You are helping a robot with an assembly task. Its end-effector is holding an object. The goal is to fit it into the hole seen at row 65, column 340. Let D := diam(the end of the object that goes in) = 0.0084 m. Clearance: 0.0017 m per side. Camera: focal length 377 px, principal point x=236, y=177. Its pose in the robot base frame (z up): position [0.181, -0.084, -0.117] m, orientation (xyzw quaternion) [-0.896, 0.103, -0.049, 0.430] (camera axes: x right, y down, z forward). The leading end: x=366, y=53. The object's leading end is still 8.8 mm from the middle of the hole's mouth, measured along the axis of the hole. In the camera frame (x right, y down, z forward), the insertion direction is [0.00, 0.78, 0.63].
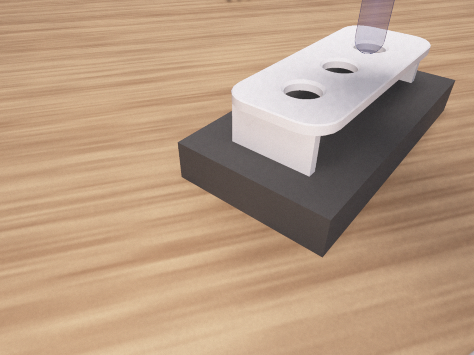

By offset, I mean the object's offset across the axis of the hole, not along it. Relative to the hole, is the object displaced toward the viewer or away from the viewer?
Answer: Toward the viewer
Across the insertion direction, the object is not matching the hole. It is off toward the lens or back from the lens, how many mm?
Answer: Toward the lens, 10.9 mm.
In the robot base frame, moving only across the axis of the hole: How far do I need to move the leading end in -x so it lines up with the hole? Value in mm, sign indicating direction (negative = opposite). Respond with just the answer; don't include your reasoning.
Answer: 0.6
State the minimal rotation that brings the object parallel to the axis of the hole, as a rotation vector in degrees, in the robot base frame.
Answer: [0, 0, 0]
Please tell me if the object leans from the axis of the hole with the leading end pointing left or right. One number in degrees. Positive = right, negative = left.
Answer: 0
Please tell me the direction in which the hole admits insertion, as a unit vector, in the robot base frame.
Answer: [0.00, 0.00, -1.00]
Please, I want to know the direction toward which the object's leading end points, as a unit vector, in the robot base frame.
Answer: [0.00, 0.00, -1.00]
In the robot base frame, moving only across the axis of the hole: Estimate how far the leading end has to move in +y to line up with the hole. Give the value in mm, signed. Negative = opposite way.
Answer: 13.0
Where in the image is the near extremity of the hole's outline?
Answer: x=338, y=72
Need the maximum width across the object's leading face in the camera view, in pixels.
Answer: 14 px
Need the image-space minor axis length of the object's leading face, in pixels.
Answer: 5 px
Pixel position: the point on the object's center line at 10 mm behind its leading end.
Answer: x=374, y=17
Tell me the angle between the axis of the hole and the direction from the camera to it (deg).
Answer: 69 deg
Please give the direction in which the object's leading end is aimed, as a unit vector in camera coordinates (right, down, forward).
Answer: [0.00, 0.78, 0.63]
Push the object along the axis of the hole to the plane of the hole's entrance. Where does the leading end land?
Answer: x=360, y=81
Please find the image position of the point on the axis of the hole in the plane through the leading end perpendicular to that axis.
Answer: x=345, y=38
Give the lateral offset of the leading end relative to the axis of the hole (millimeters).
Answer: 13.0 mm
